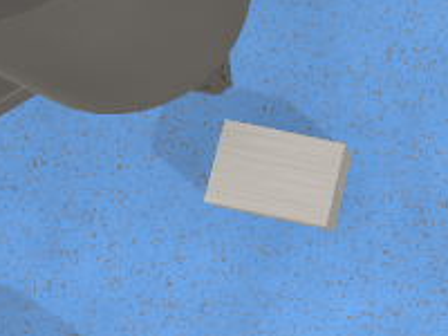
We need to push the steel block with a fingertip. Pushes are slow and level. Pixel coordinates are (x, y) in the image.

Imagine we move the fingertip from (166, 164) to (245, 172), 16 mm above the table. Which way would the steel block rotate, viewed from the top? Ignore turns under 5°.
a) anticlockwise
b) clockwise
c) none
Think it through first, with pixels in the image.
In the image, it goes mostly right.
The center of mass is at (281, 177). Projected to the push's height, it's at (278, 174).
The push's line passes through the center of mass.
Pushing right, through the center of mass, slides it with almost no turn.
Answer: c
